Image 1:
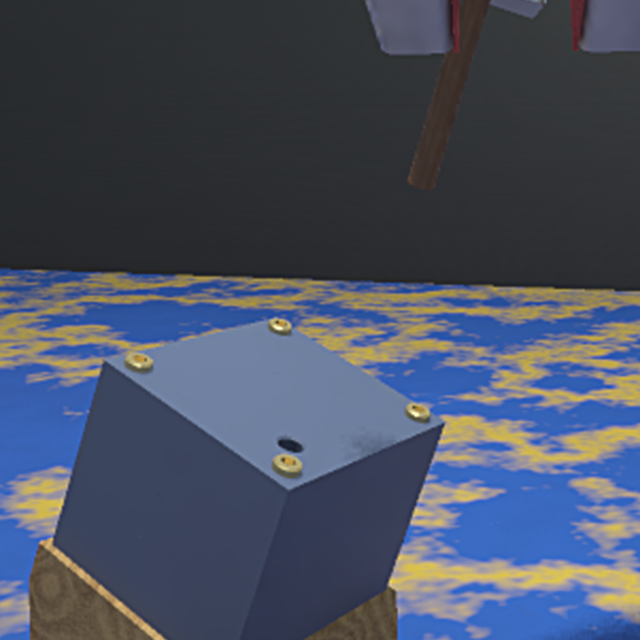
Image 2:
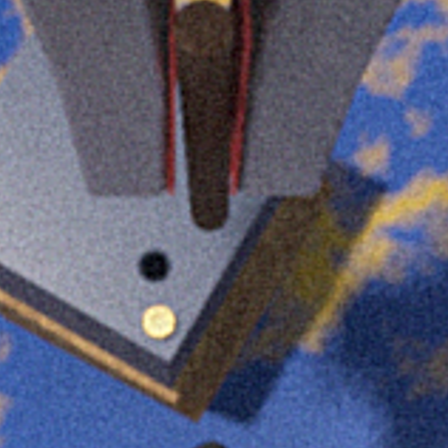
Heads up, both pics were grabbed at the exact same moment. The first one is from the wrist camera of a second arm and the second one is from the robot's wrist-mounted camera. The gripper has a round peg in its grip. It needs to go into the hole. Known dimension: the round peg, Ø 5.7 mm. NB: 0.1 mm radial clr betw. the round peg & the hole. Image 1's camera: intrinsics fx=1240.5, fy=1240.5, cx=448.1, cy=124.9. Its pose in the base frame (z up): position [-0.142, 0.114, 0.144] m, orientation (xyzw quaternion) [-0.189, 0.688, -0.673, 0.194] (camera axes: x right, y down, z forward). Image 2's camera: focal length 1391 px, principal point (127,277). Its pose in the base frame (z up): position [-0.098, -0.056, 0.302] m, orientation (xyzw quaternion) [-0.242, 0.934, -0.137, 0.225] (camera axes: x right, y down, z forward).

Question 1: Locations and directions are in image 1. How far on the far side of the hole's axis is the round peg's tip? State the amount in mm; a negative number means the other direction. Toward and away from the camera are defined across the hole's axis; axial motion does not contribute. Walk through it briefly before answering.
Tip at (420,184), hole at (291,443)
Gap along the axis ≈ 67.3 mm
Pushed straight in, it lands at (325,468)
Its miss has a component of 13.2 px closer to the camera
Scale that way ≈ 2.27 px/mm
Offset = 13.2 / 2.27 = 5.8 mm
Answer: -5.8
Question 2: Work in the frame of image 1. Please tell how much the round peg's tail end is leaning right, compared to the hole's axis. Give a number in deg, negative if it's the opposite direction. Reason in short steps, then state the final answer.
Tip at (420,184)
30 mm back along its center line: (461,45)
If it were straight, that would be at (466,47)
The difference has a component of 4.9 px left
At about 5.01 px/mm, that's 4.9 / 5.01 = 1.0 mm
Its tail end leans asin(1.0 / 30) = 2° that way, so its tip points right
Answer: -2
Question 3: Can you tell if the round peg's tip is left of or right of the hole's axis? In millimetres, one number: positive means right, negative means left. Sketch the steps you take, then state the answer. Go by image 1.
Tip at (420,184), hole at (291,443)
Gap along the axis ≈ 67.3 mm
Pushed straight in, it lands at (325,468)
Its miss has a component of 40.5 px right
Scale that way ≈ 4.57 px/mm
Offset = 40.5 / 4.57 = 8.9 mm
Answer: 8.9
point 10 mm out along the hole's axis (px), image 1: (304,404)
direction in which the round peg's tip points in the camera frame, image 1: [-0.28, 0.94, 0.22]
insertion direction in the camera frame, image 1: [-0.31, 0.93, 0.22]
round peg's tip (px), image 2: (209,213)
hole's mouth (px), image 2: (155,265)
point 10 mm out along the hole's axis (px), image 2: (154,255)
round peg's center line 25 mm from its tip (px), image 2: (208,167)
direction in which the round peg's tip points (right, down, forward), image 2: [0.07, 0.19, 0.98]
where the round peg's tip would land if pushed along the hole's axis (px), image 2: (201,295)
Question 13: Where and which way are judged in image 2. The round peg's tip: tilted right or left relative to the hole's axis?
right
